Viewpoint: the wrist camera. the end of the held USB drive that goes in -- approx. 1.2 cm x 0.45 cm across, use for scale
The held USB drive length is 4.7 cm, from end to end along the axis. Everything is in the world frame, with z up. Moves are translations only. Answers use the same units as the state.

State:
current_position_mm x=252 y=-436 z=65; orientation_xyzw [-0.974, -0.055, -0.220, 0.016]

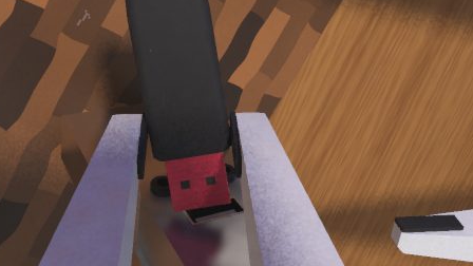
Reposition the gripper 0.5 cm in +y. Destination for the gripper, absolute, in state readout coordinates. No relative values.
x=252 y=-431 z=65
